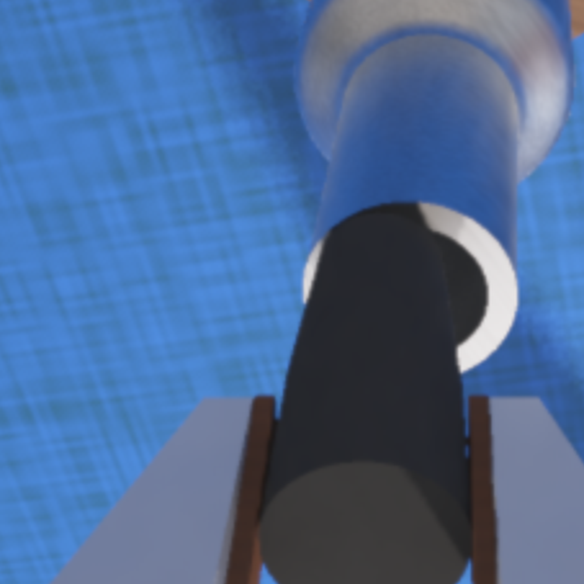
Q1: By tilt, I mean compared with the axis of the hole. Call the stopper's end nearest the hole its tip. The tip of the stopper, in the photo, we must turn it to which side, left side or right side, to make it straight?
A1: right
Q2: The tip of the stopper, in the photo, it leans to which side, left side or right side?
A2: left
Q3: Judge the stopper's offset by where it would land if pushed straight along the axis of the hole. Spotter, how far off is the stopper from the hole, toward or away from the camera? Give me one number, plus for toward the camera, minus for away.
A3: +3.2 mm
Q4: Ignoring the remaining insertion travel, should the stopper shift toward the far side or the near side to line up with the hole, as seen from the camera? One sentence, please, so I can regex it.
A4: It should shift toward the far side.
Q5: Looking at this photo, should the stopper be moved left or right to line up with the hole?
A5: It should be moved right.
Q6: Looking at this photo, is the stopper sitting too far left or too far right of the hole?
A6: It's sitting too far left.
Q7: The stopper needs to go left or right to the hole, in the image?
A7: Right
